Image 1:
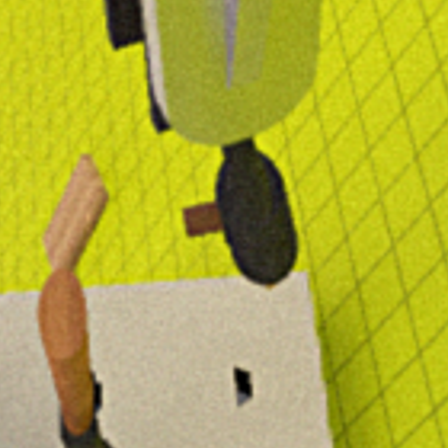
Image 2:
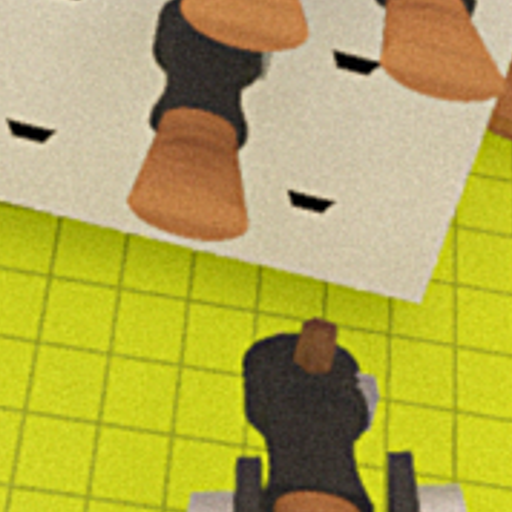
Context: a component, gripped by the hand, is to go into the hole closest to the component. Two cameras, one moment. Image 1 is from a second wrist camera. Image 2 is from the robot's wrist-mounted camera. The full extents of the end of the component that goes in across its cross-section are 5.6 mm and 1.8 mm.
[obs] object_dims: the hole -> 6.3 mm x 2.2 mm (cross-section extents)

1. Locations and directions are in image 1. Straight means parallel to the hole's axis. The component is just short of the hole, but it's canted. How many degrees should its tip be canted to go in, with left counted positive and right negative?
+8.5°
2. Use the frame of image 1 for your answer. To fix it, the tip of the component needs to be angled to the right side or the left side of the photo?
It needs to be angled to the left side.
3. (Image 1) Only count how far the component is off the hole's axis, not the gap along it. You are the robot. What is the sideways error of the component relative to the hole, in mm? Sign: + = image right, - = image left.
+4 mm
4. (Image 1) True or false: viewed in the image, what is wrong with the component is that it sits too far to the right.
True
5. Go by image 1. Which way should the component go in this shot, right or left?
It should go left.
